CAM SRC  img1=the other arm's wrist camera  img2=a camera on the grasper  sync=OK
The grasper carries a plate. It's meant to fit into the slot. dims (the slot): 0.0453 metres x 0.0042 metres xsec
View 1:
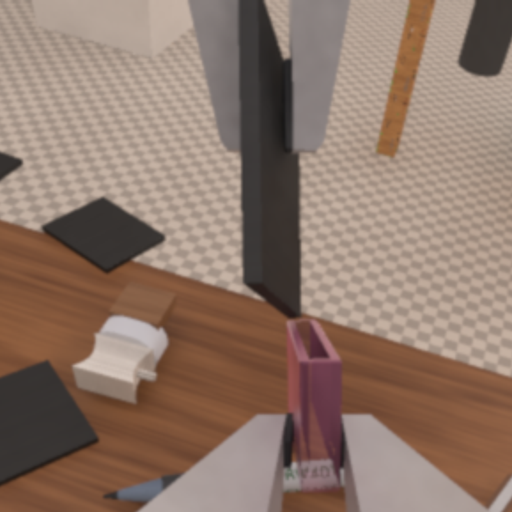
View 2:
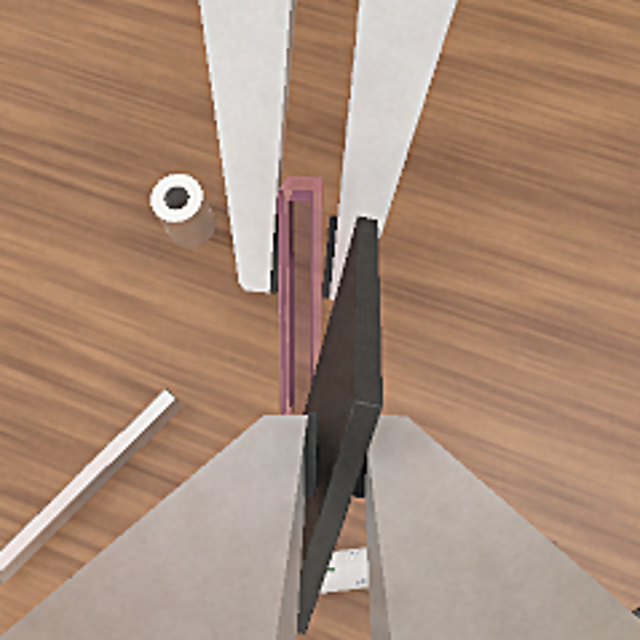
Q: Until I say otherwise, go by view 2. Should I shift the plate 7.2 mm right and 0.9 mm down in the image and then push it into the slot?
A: Not yet. That move goes the wrong way. Swing the plate's back end 16.8 degrees up in the image, pivoting on its leading end. Roll it 13.2 degrees counterclockwise, as seen from its back end. Move the plate 7.2 mm left and 0.9 mm down in the image. Then guide it straight in.
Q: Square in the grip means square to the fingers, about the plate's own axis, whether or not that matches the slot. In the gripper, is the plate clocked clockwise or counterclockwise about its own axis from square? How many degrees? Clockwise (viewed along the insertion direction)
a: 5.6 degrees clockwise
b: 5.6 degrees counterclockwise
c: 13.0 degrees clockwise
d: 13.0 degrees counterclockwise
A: c
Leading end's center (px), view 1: [277, 304]
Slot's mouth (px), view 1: [309, 337]
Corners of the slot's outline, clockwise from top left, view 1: [294, 321], [310, 320], [331, 358], [308, 359]
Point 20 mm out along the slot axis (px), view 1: [308, 243]
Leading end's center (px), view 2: [336, 326]
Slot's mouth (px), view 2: [299, 321]
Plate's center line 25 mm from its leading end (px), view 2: [333, 407]
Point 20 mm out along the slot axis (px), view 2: [295, 350]
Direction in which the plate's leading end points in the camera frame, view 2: [0.03, -0.61, 0.79]
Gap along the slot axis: 7.5 mm
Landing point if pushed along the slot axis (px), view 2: [337, 316]
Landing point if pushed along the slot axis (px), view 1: [277, 338]
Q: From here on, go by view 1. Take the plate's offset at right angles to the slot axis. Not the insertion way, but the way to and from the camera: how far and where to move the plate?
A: 1.4 mm farther from the camera
